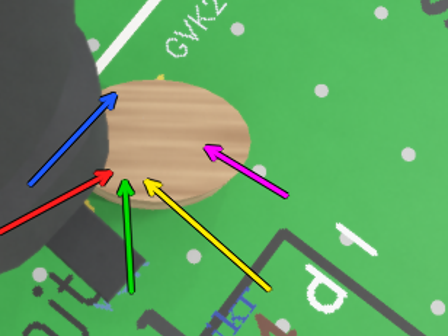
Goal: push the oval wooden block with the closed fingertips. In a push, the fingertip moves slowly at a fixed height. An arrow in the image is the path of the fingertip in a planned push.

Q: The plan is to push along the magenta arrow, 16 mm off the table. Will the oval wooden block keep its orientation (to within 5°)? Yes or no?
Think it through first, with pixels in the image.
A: The push goes from [285, 195] to [207, 147].
In the image, it goes mostly left.
The center of mass is at [154, 147].
The push's line passes above the center of mass.
Pushing left, above the center of mass, turns it counterclockwise.
Answer: No
